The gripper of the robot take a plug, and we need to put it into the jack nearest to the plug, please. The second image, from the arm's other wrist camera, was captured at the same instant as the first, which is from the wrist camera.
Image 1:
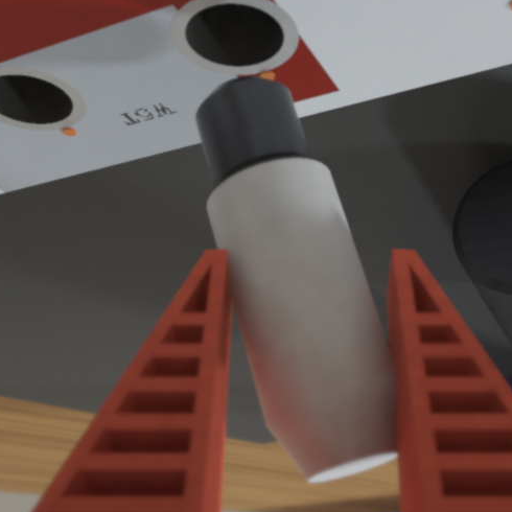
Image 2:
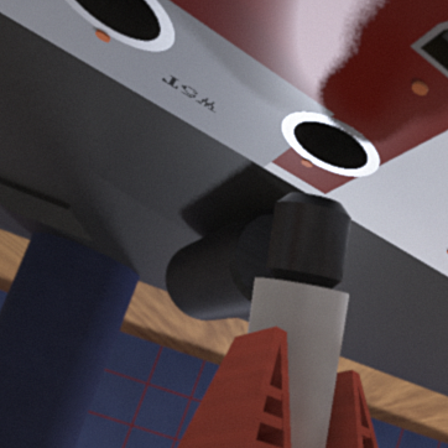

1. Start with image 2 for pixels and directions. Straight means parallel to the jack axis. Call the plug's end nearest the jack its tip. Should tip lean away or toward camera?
away
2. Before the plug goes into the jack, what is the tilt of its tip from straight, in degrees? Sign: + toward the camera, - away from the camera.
+11°
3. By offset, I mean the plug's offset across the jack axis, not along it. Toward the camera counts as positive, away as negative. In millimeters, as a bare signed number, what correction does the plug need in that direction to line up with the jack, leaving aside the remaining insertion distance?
0.7
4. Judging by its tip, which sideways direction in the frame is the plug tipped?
Left
